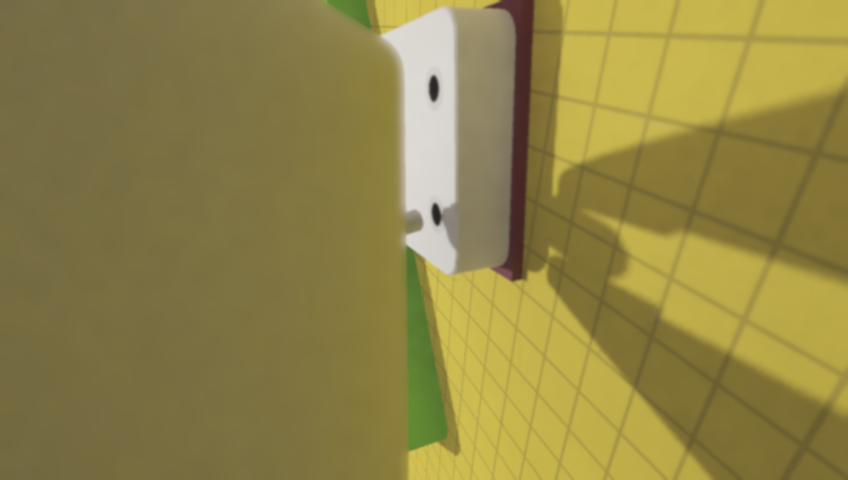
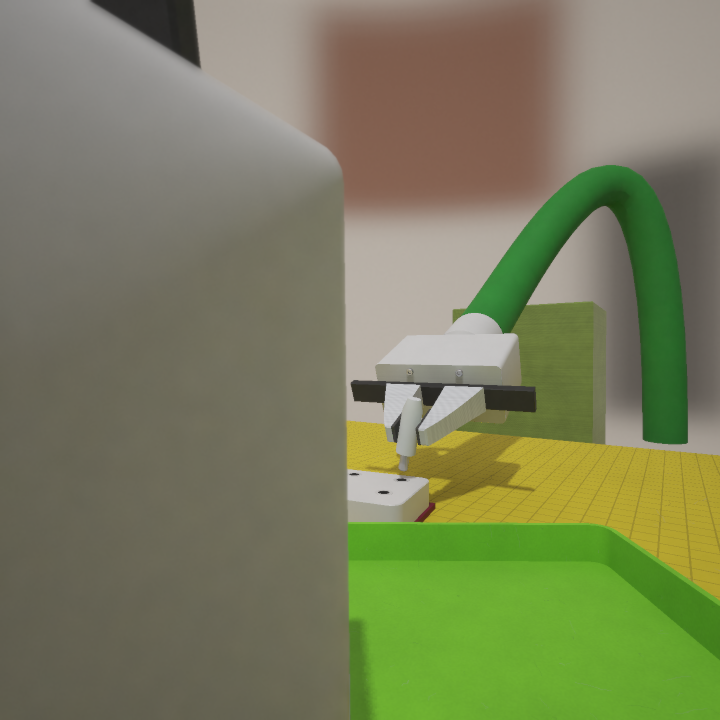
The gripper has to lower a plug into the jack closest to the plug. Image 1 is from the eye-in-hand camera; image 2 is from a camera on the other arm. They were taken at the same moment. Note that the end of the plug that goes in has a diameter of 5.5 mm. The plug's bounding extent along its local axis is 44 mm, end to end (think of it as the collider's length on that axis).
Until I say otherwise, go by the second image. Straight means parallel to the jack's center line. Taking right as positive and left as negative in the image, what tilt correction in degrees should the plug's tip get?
8°

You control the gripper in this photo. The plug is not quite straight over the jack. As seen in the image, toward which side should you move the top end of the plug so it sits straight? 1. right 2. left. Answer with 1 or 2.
2

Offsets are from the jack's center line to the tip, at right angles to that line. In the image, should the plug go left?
Yes

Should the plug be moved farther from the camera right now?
No

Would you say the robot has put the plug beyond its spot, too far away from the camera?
Yes

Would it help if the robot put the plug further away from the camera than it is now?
No

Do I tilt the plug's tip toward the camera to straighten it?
Yes.

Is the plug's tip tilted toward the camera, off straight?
No.
